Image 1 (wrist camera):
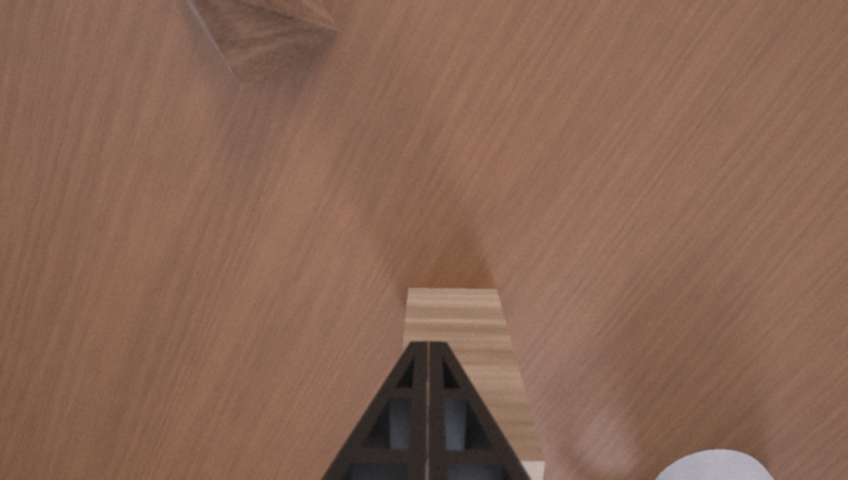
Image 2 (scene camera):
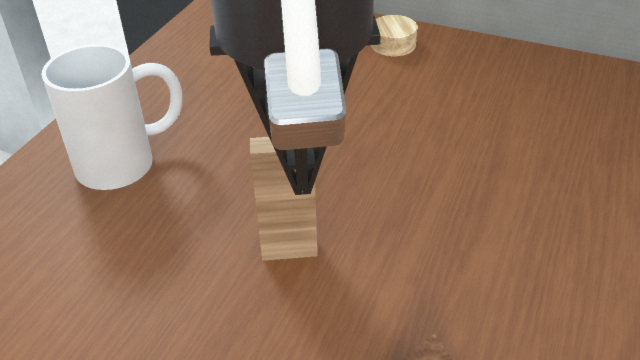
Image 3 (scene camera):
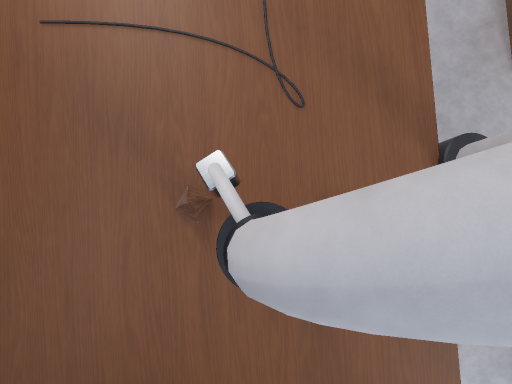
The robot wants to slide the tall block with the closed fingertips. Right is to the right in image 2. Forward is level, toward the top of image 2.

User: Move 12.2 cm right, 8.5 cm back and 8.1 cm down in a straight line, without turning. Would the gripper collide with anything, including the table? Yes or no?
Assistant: No
